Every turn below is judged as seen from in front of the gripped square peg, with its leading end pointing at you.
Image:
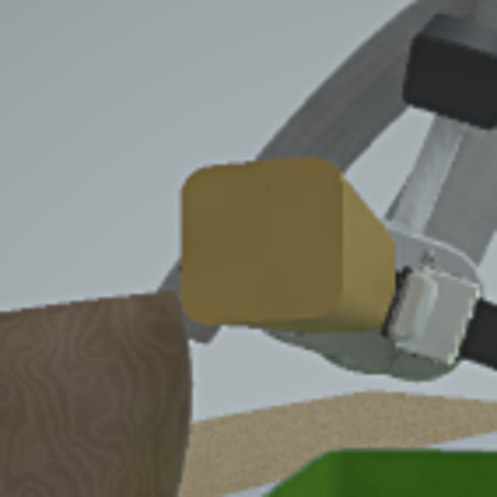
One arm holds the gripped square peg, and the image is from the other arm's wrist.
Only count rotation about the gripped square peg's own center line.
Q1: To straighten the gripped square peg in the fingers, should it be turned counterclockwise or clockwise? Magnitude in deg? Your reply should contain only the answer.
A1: clockwise, 20°

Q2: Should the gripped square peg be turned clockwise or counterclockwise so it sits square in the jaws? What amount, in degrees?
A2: clockwise, 20°
